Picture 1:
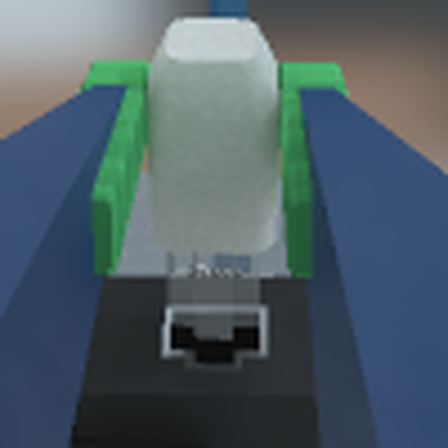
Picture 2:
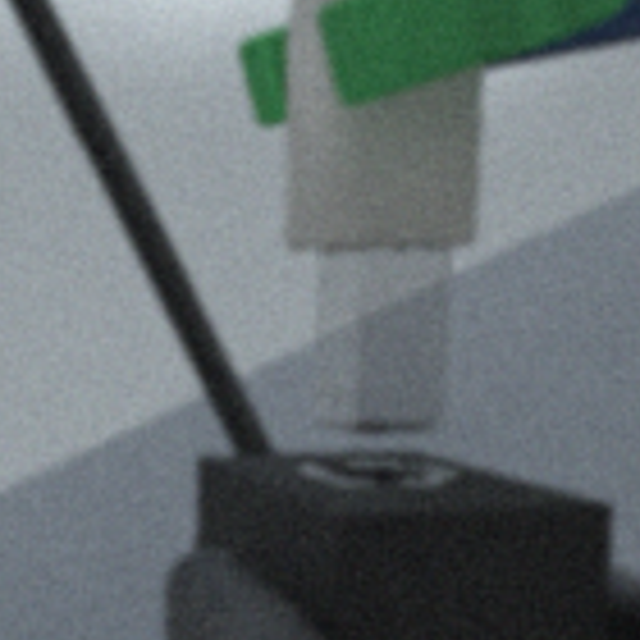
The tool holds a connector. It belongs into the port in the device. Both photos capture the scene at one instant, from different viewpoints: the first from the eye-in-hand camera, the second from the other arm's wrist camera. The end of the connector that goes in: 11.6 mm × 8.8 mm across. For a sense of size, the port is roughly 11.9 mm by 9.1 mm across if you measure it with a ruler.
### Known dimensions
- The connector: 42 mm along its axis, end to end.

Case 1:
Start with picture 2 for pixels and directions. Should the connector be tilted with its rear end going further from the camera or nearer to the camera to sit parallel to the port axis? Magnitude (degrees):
0.0 degrees
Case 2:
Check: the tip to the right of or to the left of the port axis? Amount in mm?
0.0 mm
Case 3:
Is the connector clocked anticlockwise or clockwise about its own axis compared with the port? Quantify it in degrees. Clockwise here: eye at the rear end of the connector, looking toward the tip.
0.0 degrees
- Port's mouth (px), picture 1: (215, 331)
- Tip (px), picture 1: (215, 308)
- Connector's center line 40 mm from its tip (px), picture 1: (212, 52)
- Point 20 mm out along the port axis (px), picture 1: (214, 214)
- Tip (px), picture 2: (371, 427)
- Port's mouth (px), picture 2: (370, 474)
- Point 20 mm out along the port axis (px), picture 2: (377, 236)
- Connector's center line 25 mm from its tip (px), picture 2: (381, 125)
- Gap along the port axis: 4.0 mm
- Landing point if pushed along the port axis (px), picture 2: (370, 474)
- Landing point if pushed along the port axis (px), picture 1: (215, 331)
